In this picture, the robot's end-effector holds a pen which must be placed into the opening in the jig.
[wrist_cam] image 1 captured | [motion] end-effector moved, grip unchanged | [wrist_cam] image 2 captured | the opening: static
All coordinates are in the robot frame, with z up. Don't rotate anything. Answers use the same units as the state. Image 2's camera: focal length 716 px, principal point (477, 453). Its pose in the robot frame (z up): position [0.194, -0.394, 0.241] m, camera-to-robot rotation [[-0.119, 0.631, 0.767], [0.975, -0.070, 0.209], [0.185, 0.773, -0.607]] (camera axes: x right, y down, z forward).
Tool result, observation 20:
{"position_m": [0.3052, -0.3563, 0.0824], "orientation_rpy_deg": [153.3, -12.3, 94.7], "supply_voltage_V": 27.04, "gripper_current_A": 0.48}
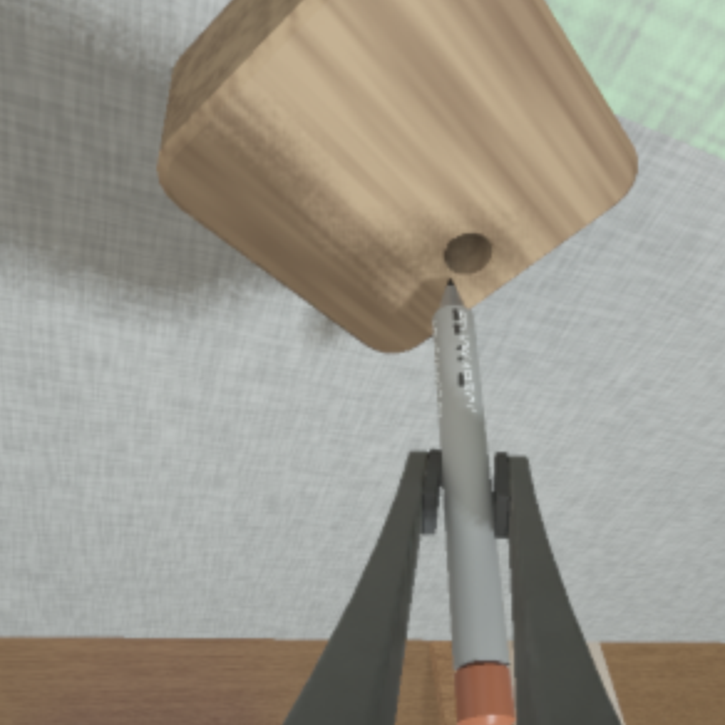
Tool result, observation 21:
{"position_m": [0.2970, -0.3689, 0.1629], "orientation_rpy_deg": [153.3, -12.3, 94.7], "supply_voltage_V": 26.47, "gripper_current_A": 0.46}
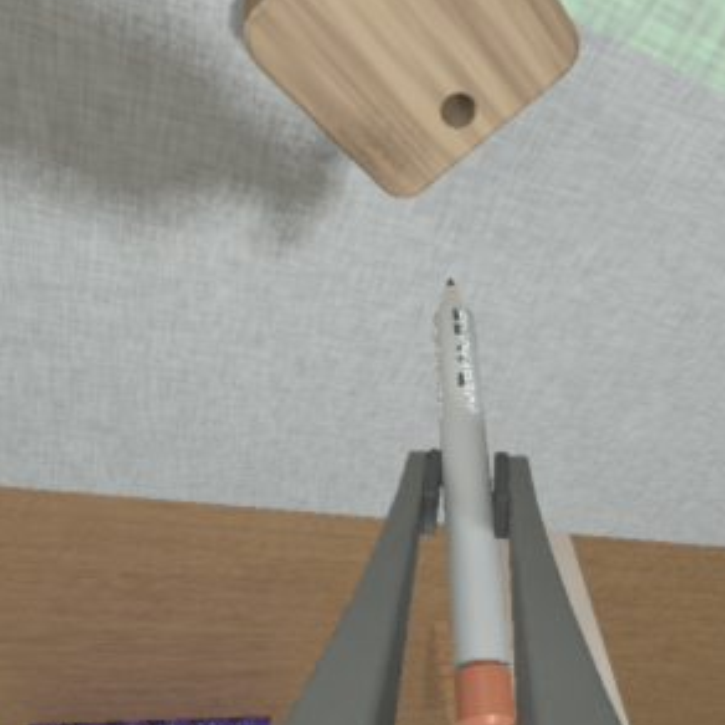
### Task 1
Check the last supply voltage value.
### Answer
26.47 V
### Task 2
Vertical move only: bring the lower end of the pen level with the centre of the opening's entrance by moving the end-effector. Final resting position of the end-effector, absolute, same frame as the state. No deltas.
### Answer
[0.2970, -0.3689, 0.0811]
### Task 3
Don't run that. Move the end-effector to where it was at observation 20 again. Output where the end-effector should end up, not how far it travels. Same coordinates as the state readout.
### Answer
[0.3052, -0.3563, 0.0824]
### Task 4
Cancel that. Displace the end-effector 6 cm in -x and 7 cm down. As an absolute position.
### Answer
[0.2370, -0.3689, 0.0929]
